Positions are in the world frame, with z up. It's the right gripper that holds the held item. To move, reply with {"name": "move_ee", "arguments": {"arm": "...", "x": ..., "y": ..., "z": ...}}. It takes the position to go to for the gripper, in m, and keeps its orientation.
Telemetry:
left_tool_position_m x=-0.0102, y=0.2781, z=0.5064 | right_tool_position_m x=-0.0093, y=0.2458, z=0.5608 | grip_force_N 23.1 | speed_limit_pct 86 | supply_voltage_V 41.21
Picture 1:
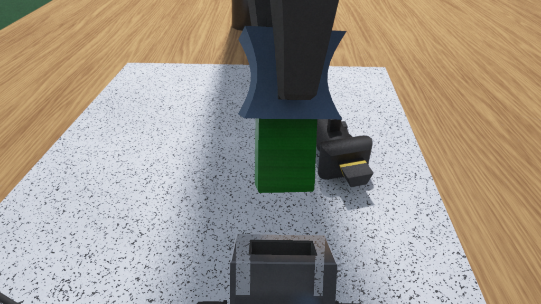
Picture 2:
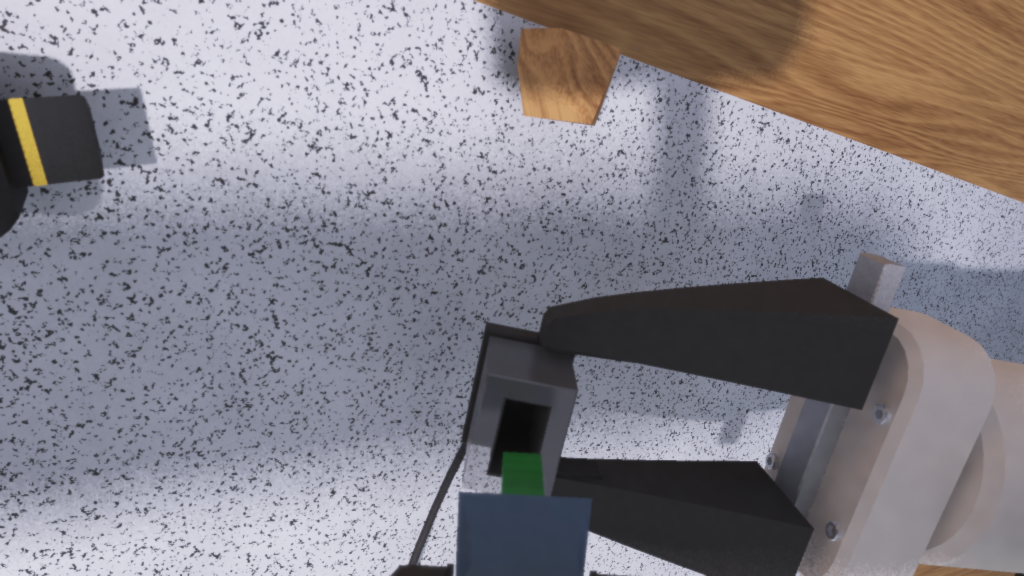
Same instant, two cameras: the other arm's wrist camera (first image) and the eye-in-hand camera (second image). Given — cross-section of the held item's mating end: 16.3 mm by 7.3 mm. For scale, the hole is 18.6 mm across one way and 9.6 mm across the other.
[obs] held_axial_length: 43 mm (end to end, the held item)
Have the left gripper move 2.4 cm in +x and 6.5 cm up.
{"name": "move_ee", "arguments": {"arm": "left", "x": 0.0138, "y": 0.2781, "z": 0.5714}}
